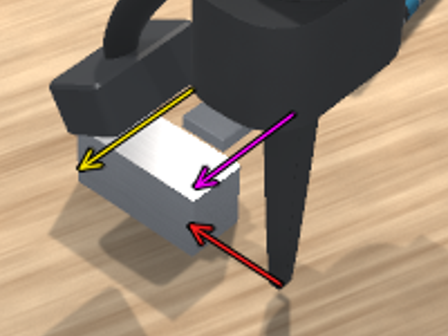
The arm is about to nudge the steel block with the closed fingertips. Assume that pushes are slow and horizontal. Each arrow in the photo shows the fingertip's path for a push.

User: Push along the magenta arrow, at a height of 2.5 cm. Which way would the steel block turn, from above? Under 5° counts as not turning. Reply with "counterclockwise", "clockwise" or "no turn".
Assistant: clockwise
